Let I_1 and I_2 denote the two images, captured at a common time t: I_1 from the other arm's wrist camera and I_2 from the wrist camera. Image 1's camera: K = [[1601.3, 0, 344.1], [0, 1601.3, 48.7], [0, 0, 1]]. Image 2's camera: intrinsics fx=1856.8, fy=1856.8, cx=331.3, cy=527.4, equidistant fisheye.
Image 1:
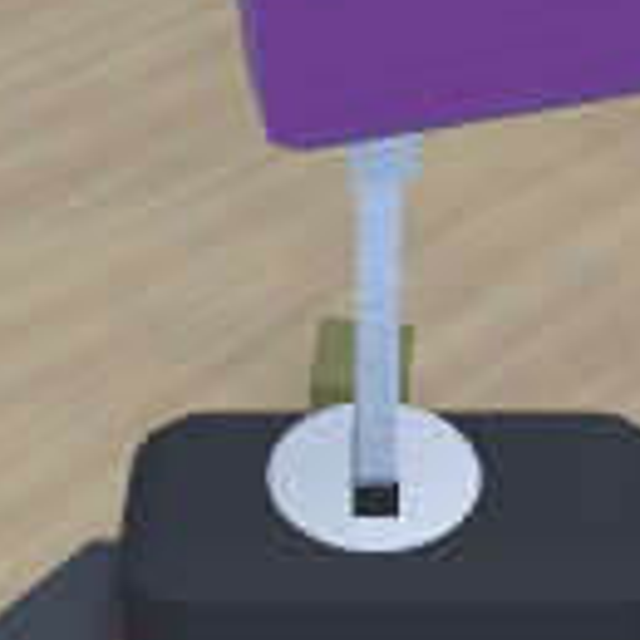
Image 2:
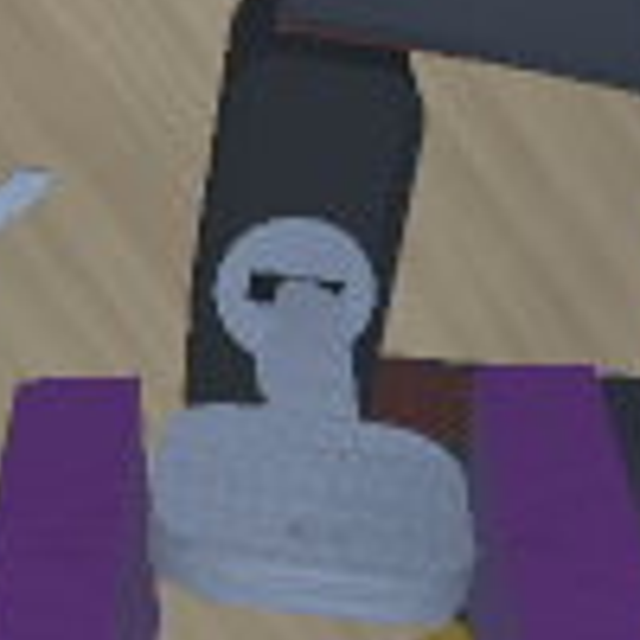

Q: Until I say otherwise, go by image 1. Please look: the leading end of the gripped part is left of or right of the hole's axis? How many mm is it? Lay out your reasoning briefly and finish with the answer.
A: Leading end at (374, 472), hole at (374, 472)
Gap along the axis ≈ 0.2 mm
Pushed straight in, it lands at (374, 473)
Its miss has a component of 0.1 px right
Scale that way ≈ 15.69 px/mm
Offset = 0.1 / 15.69 = 0.0 mm
Answer: 0.0 mm

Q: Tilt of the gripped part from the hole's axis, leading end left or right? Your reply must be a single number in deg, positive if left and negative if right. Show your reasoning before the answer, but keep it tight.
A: Leading end at (374, 472)
20 mm back along its center line: (378, 209)
If it were straight, that would be at (377, 209)
The difference has a component of 0.5 px right
At about 17.31 px/mm, that's 0.5 / 17.31 = 0.0 mm
Its back end leans asin(0.0 / 20) = 0° that way
Answer: 0

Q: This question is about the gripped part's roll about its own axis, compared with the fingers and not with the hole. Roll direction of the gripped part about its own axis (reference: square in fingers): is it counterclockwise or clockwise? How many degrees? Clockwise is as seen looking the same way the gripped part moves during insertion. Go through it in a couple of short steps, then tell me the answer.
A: Across its leading end, its midline runs from (355, 472) to (393, 472)
Square in the fingers, that would run from (355, 474) to (393, 469)
So it's rolled about 11° clockwise
Answer: Clockwise, 11°

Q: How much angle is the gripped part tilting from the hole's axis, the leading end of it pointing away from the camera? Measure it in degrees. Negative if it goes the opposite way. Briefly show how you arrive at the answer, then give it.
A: Leading end at (374, 472)
20 mm back along its center line: (378, 209)
If it were straight, that would be at (377, 209)
The difference has a component of 0.0 px closer to the camera
At about 9.65 px/mm, that's 0.0 / 9.65 = 0.0 mm
Its back end leans asin(0.0 / 20) = 0° that way
Answer: 0

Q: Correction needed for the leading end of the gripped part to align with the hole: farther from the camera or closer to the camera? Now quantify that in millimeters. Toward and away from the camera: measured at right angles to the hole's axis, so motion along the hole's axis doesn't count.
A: Farther, 0.1 mm
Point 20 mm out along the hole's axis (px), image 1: (377, 210)
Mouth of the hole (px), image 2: (295, 291)
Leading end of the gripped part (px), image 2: (296, 292)
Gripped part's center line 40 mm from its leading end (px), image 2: (311, 531)
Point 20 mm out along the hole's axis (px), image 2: (301, 396)
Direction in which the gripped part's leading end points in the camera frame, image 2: [-0.04, -0.50, 0.86]
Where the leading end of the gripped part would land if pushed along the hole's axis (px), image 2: (296, 292)

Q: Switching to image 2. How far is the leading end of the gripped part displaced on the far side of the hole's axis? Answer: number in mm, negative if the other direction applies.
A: 0.0
